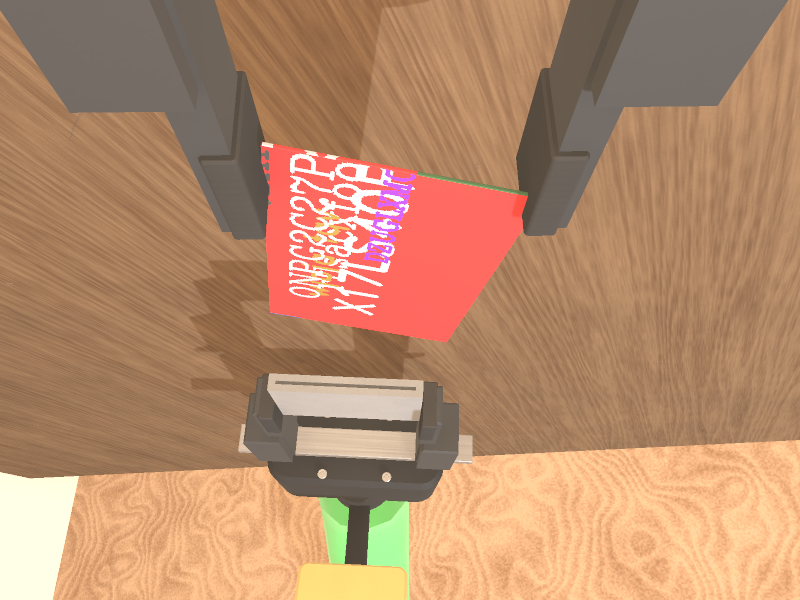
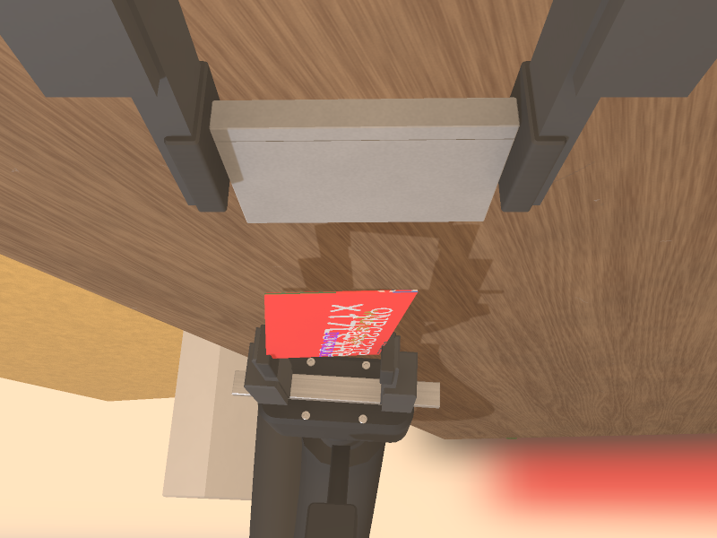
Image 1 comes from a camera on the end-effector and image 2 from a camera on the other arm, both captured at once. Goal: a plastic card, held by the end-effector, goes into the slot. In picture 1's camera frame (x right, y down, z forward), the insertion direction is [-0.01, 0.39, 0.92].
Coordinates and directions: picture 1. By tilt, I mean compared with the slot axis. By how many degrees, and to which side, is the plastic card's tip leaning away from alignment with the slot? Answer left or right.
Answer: 8 degrees, left
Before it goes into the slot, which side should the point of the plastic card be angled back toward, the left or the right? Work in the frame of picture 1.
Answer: It should be angled back toward the right.
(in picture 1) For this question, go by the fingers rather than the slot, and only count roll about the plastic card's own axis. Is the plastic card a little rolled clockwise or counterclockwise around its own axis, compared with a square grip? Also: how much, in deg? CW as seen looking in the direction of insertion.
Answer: Clockwise, 8°
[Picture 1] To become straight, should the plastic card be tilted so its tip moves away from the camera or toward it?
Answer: It should be tilted so its tip moves toward the camera.
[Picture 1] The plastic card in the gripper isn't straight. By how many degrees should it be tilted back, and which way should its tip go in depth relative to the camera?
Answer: 2°, tip toward the camera
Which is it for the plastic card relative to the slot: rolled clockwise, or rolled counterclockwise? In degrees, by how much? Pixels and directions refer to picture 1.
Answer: Clockwise, 4°
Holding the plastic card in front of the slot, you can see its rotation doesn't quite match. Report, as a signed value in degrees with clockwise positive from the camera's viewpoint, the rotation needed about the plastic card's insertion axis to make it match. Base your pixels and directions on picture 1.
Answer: -4 degrees
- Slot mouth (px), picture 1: (345, 385)
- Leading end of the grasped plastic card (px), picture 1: (359, 326)
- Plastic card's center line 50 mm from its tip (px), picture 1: (380, 254)
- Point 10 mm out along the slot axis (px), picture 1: (343, 378)
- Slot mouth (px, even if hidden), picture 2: (365, 210)
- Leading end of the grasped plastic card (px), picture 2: (342, 292)
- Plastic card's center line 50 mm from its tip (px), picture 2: (330, 333)
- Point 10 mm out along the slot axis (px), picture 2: (365, 227)
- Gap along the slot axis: 62.1 mm
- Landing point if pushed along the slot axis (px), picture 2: (332, 206)
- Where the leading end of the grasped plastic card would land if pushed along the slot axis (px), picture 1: (367, 383)
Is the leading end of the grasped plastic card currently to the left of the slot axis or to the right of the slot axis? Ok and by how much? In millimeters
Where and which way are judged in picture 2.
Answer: Left, 8.1 mm
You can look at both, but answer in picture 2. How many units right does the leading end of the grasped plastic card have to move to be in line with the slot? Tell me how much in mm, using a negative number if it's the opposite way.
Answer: 8.1
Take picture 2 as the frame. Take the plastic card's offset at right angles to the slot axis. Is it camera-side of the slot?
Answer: No.
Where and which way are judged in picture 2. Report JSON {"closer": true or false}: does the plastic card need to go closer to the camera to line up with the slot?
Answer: {"closer": true}
